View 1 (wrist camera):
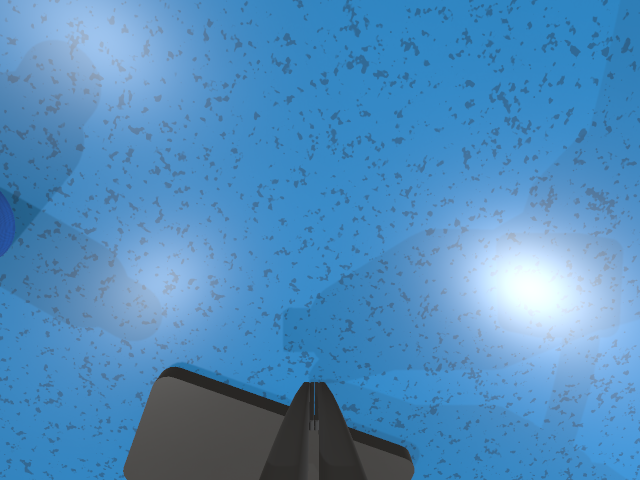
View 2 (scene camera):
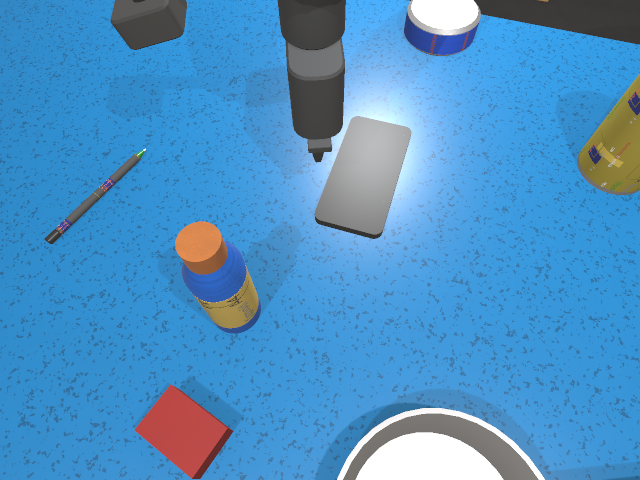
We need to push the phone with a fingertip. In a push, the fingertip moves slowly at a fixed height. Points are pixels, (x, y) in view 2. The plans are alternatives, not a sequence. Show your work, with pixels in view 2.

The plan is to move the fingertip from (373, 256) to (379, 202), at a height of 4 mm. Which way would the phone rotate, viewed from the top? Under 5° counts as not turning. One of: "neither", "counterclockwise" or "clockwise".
Center of mass: (365, 173)
Looking along the push, its line passes 17 mm right of the center of mass.
Pushing on the right turns it counterclockwise.
Answer: counterclockwise

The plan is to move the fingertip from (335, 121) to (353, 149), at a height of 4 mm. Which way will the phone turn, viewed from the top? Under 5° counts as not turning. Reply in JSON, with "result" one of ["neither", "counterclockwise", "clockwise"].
Center of mass: (365, 173)
Looking along the push, its line passes 2 mm left of the center of mass.
The fingertip meets that side 48° from head-on, so it slides along it, and the force ends up left of the center of mass.
That turns it clockwise.
Answer: {"result": "clockwise"}

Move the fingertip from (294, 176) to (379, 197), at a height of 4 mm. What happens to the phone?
Center of mass: (365, 173)
Looking along the push, its line passes 25 mm right of the center of mass.
Pushing on the right turns it counterclockwise.
Answer: It slides, and turns counterclockwise by about 40° (seen from above).
